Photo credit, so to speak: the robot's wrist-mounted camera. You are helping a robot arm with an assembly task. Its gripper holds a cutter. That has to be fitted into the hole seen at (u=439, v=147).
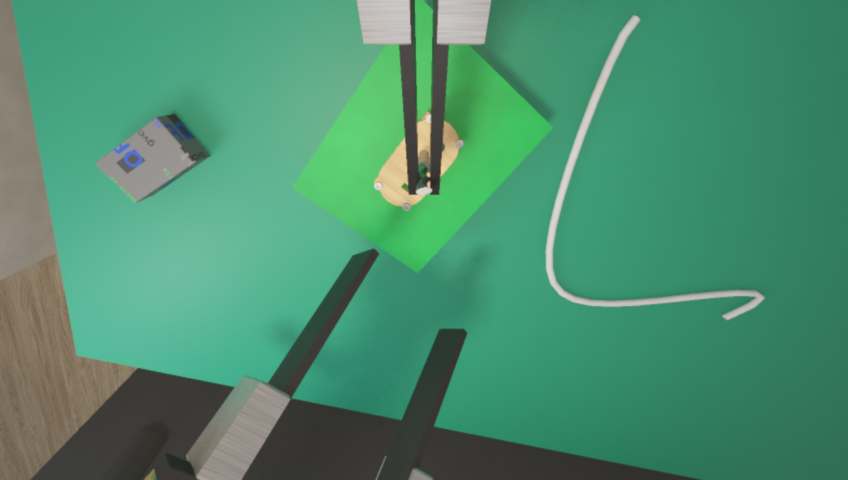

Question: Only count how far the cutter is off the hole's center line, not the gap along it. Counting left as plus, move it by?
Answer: -10.9 mm

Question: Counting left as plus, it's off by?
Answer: 10.9 mm

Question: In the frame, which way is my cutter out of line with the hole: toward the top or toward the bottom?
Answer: bottom

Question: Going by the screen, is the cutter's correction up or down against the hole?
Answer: The correction is up on the screen.

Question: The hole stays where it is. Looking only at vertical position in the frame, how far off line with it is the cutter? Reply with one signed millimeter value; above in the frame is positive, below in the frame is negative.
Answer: -3.7 mm
